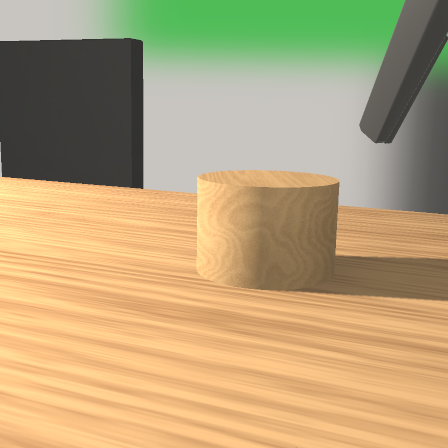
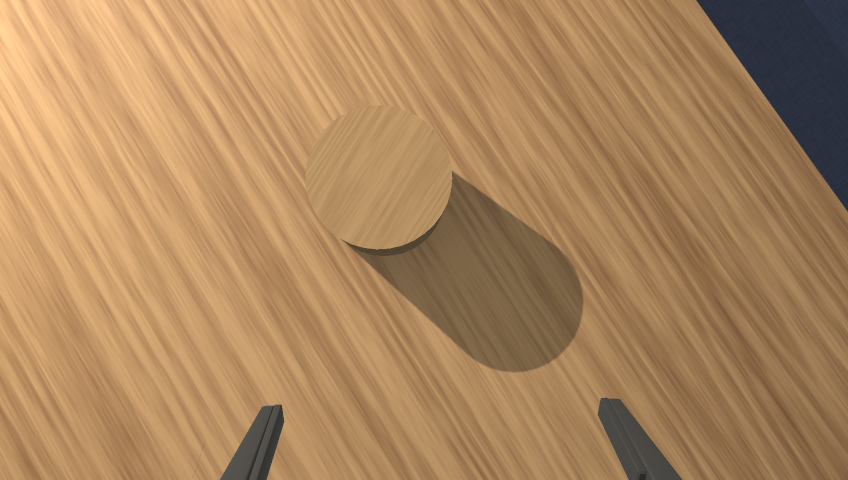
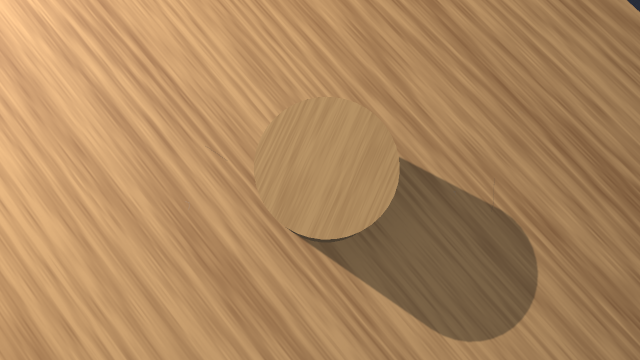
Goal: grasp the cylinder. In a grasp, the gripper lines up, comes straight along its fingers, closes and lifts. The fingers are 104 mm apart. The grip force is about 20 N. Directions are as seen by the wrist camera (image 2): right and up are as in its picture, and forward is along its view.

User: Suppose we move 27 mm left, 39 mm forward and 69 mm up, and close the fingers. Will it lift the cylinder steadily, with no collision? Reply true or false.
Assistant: true
